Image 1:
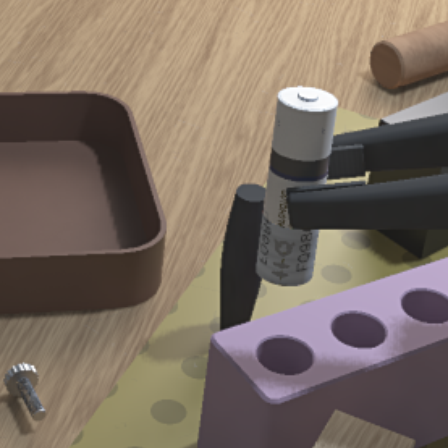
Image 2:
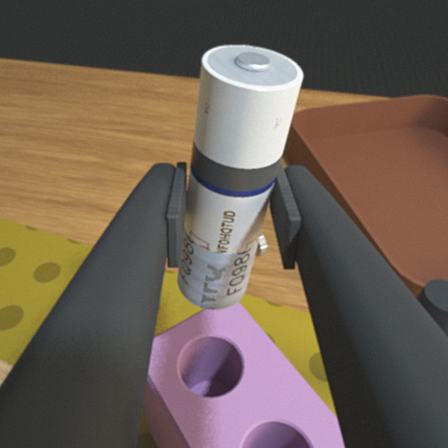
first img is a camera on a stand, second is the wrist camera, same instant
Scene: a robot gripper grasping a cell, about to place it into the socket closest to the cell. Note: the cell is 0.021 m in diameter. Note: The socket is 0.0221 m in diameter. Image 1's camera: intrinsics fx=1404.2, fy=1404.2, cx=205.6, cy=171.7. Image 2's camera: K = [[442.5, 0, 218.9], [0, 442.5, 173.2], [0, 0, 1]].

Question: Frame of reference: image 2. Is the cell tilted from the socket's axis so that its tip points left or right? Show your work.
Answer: Tip at (211, 280)
50 mm back along its center line: (237, 144)
If it were straight, that would be at (213, 143)
The difference has a component of 24.6 px right
At about 4.28 px/mm, that's 24.6 / 4.28 = 5.7 mm
Its rear end leans asin(5.7 / 50) = 7° that way, so its tip points left
So: left

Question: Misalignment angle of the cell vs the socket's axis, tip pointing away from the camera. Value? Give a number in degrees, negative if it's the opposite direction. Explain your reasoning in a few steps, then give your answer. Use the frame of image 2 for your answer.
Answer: If it were straight, the cell would be seen about 38° from end-on
It's seen about 39° from end-on
Its rear end leans 39 - 38 = 1° farther from the camera, so its tip points closer to the camera
So: -1

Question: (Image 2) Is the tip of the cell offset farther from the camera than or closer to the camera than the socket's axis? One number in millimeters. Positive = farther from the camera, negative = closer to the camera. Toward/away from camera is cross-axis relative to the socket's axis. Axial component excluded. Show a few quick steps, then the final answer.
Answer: Image 2: tip at (211, 280), socket at (210, 364)
Image 1: tip at (284, 272), socket at (284, 354)
Let g be the gap along the axis, d the offset away from image 2's camera, and s the offset to the right in image 2
s ≈ 0.1 mm
In image 2 it looks 23.1 mm out along the axis: 0.48 g + 0.88 d = 23.1
In image 1 it looks 29.5 mm out along the axis: 0.77 g - 0.07 d + 0.63 s = 29.5
Solving: g = 38.7 mm, d = 5.1 mm
So: 5.1

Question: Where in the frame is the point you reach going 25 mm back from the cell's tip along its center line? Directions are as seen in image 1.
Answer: (292, 212)

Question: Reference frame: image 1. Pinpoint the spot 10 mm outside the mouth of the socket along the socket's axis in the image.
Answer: (288, 334)

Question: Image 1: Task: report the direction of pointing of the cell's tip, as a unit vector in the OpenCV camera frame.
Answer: [-0.09, 0.89, 0.44]

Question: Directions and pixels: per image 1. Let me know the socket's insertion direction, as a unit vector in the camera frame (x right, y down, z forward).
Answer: [-0.10, 0.84, 0.54]

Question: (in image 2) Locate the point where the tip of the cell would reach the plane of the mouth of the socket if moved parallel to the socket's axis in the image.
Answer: (211, 350)

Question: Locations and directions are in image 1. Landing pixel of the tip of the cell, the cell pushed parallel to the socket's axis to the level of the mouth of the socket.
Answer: (271, 353)

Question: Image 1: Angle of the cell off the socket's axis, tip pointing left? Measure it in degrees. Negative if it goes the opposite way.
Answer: -1
